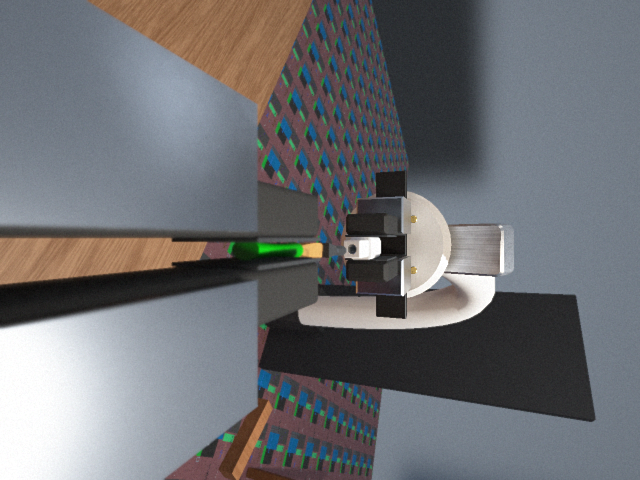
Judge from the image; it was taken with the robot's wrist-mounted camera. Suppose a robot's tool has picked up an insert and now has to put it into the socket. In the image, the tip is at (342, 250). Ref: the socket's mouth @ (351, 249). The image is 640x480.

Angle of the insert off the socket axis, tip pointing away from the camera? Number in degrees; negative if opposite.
-1

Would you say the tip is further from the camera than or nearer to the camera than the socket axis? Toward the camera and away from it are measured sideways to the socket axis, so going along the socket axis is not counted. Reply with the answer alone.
nearer

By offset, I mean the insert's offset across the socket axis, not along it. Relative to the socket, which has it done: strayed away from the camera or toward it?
toward

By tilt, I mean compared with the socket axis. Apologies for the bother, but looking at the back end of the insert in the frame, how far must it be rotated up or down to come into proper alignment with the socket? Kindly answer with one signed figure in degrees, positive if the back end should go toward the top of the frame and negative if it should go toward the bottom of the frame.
-2°

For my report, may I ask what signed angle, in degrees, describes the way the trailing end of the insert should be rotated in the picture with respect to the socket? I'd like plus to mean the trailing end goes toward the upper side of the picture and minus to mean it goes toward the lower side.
-2°

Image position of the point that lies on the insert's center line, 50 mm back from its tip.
(277, 250)

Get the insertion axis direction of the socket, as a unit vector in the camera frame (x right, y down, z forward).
[0.35, -0.01, 0.94]

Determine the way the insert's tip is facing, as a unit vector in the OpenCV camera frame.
[0.37, 0.03, 0.93]

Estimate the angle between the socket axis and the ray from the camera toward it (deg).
16°

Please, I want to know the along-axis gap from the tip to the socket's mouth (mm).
18.1 mm

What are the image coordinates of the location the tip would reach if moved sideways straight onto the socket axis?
(338, 250)

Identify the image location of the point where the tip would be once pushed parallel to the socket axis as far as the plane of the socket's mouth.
(354, 249)
